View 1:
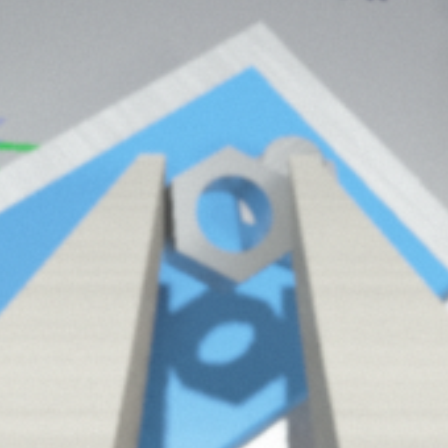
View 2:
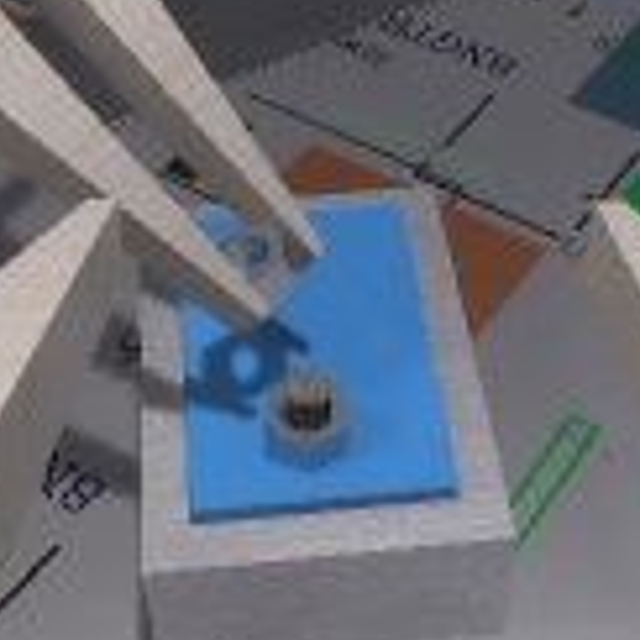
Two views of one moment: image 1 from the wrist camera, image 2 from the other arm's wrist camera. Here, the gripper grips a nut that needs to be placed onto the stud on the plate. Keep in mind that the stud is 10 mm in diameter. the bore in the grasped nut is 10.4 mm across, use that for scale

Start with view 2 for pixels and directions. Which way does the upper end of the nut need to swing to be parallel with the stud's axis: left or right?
right
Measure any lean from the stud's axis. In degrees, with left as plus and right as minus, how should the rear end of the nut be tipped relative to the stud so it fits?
-20°
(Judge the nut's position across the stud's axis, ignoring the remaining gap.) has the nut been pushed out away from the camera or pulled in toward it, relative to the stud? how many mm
pushed out away from the camera, 19.4 mm
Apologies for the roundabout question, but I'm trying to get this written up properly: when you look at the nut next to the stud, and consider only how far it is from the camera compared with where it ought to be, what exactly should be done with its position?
Move it closer to the camera
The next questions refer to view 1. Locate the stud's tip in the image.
(293, 160)
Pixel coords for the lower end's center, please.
(218, 228)
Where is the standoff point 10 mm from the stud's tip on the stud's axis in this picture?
(298, 122)
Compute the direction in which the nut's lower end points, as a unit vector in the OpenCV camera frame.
[-0.23, 0.32, 0.92]
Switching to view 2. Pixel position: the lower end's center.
(261, 282)
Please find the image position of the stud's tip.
(306, 383)
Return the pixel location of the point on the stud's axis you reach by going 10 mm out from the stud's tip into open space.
(305, 350)
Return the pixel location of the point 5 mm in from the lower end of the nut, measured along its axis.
(252, 267)
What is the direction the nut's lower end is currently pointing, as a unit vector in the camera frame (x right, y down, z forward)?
[0.35, 0.66, 0.66]
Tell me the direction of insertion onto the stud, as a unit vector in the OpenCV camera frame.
[0.01, 0.74, 0.67]
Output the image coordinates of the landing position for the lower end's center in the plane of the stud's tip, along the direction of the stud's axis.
(263, 313)
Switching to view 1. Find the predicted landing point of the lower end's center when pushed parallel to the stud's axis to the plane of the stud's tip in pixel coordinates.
(217, 261)
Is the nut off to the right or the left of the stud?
It's off to the left.
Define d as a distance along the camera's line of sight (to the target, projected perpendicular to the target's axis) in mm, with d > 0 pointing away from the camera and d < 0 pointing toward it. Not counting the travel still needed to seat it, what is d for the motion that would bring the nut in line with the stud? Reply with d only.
18.6
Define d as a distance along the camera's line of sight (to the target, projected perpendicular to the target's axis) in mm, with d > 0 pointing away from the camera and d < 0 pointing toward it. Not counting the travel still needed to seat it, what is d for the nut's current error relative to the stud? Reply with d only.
-18.6
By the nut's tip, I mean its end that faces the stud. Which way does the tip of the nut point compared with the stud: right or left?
Left
